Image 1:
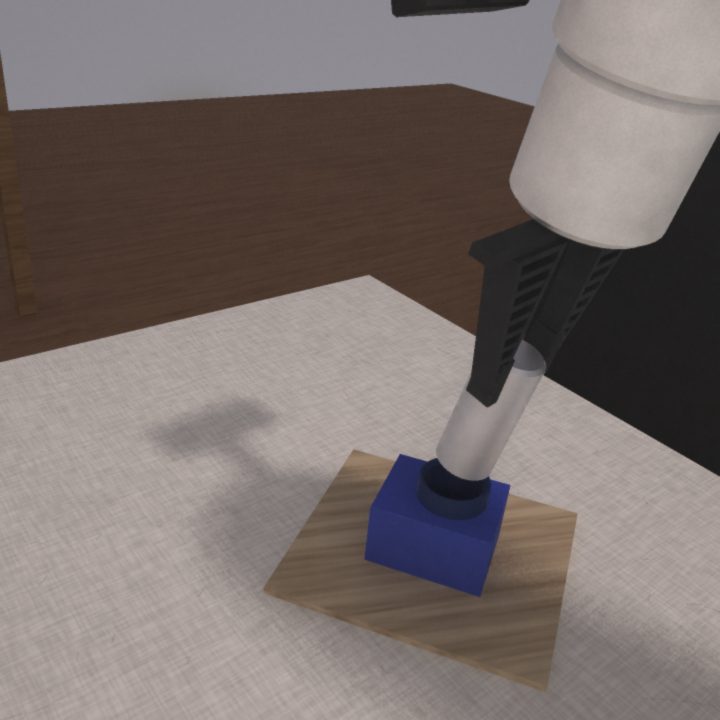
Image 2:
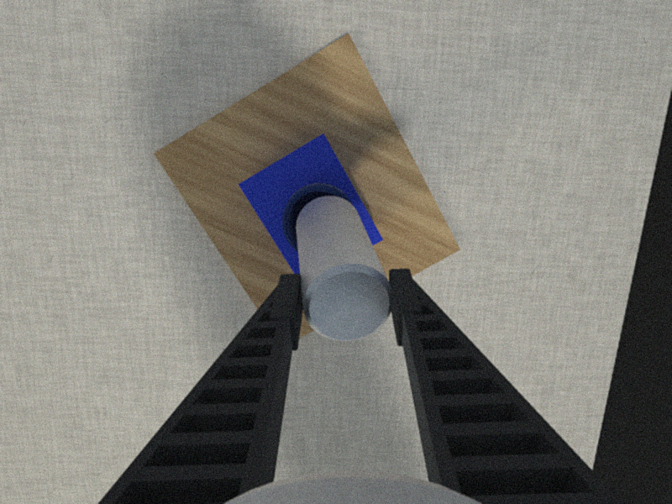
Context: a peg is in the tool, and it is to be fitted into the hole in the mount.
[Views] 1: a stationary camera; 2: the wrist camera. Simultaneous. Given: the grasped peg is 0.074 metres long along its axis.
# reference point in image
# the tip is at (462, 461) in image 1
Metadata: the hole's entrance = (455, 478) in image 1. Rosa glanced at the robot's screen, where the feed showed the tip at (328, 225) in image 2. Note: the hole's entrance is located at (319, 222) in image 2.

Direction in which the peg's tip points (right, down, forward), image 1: [-0.27, 0.78, 0.57]
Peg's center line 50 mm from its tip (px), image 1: (497, 390)

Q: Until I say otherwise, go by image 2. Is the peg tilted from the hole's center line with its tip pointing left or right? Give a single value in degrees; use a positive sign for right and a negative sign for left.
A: -4

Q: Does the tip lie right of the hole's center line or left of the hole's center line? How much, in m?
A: Right, 0.004 m

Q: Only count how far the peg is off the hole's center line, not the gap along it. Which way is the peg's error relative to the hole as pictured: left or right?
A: Right

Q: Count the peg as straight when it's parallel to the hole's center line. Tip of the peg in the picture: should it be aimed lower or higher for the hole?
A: lower
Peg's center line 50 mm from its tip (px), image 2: (340, 273)
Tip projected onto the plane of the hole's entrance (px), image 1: (460, 475)
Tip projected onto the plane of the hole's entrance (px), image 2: (327, 221)
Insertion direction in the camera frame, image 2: [-0.04, -0.24, 0.97]
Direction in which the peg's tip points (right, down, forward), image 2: [-0.12, -0.43, 0.89]
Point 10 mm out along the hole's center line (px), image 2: (319, 226)

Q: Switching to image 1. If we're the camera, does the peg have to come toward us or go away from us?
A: toward us

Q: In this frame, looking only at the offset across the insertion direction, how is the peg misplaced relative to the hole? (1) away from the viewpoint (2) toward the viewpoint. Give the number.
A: 1
